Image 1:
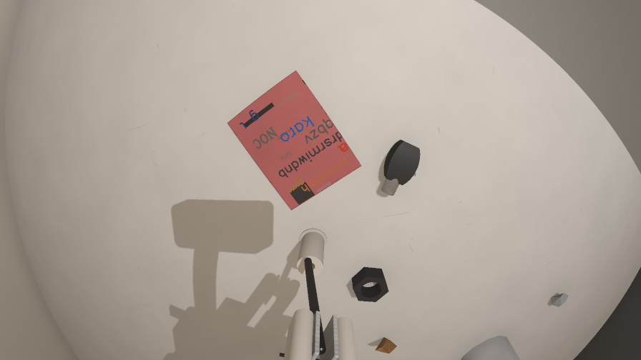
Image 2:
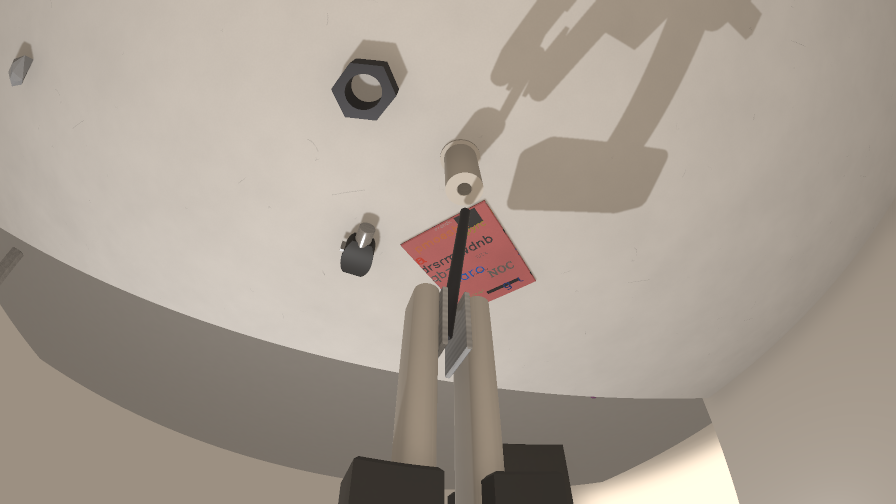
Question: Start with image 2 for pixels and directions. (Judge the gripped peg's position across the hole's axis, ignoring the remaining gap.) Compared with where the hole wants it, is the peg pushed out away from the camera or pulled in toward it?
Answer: Pushed out
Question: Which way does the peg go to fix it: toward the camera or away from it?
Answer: Toward the camera, 8.4 mm.
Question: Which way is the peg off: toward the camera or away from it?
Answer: Away from the camera, 8.4 mm.
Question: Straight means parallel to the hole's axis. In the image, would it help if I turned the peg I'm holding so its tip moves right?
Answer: No
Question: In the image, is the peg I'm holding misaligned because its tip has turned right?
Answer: Yes
